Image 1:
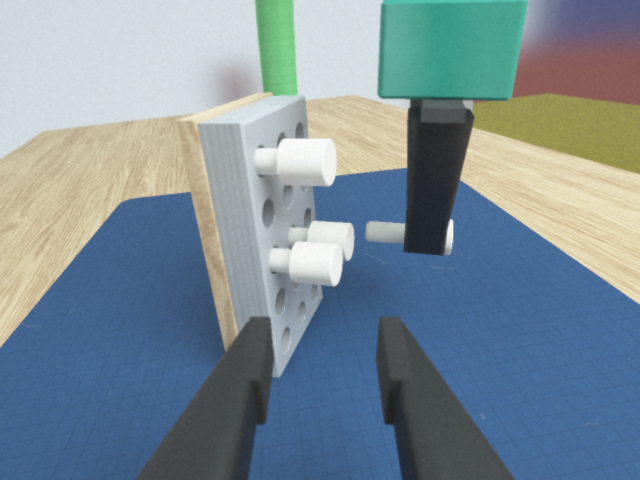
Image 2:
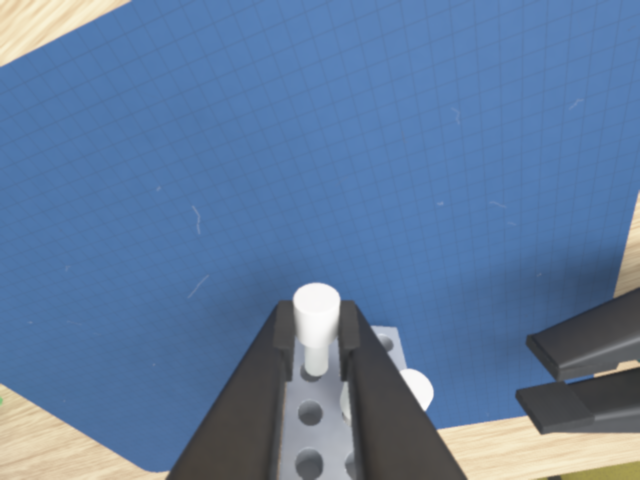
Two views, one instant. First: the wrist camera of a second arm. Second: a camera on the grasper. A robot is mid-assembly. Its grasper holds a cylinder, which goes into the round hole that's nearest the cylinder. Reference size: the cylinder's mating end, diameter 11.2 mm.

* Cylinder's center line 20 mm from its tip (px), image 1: (402, 233)
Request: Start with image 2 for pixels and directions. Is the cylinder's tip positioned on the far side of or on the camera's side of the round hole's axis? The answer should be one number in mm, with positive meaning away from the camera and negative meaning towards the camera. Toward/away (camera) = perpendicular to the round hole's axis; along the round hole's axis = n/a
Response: +5
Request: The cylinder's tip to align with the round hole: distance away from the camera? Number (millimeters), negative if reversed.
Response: -5
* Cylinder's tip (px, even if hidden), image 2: (316, 367)
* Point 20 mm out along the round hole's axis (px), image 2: (313, 392)
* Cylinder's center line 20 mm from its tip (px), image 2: (316, 339)
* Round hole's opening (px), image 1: (308, 219)
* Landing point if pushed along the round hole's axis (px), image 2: (310, 403)
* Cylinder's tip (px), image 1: (366, 230)
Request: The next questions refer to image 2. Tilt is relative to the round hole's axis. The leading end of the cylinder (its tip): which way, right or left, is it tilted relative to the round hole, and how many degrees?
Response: Right, 6°
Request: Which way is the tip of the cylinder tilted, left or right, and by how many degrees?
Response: Right, 6 degrees
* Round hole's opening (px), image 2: (310, 412)
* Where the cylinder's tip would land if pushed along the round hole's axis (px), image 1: (308, 227)
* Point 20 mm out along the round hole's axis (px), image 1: (341, 221)
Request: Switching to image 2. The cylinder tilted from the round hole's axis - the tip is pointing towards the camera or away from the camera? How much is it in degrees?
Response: 3° towards
